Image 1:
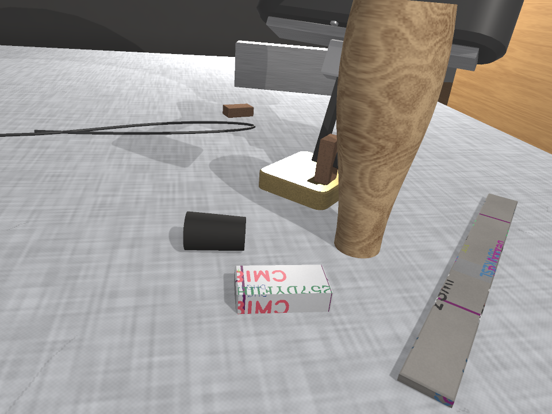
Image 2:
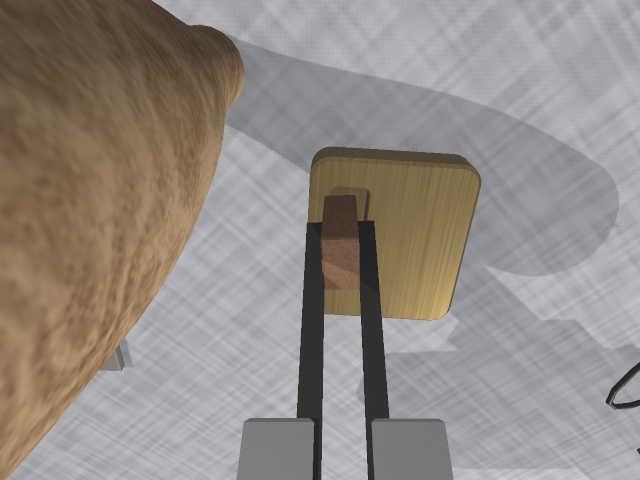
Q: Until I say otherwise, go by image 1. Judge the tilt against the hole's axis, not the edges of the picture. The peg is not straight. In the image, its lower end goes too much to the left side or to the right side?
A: left

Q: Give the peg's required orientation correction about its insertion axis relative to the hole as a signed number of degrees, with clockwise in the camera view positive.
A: 7°

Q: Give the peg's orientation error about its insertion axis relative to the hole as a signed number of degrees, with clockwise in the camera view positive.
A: -7°

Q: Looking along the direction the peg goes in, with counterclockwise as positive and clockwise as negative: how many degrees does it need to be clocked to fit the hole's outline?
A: -7°

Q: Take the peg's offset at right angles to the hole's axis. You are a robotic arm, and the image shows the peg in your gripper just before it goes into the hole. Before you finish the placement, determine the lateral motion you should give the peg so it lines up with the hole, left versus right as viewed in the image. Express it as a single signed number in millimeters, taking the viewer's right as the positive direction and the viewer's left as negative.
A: -2 mm
